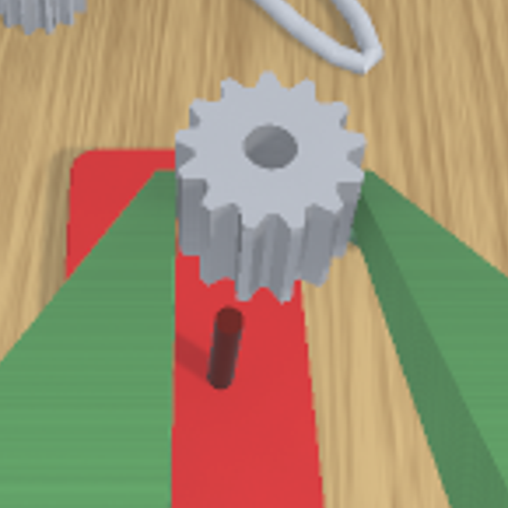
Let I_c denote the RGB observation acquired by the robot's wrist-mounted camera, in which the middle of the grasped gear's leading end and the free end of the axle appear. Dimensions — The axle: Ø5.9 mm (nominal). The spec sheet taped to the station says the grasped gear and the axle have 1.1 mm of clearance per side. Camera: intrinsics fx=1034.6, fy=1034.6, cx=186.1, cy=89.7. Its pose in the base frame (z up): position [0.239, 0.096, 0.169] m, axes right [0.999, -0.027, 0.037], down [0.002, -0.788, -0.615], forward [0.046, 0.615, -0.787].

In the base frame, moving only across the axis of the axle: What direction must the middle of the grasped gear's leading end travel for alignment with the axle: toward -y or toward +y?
+y

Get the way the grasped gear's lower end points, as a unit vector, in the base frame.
[0.04, 0.00, -1.00]

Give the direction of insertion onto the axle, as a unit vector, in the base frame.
[0.00, 0.00, -1.00]

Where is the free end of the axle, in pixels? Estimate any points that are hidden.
(229,320)

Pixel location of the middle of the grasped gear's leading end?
(261,224)

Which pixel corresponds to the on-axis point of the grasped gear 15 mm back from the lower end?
(267,175)

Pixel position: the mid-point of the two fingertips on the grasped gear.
(262,188)

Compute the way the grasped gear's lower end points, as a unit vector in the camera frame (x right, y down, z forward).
[0.00, 0.62, 0.79]

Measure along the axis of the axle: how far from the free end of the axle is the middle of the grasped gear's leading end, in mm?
42 mm

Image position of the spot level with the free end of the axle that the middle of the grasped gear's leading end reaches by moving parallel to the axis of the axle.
(241,333)
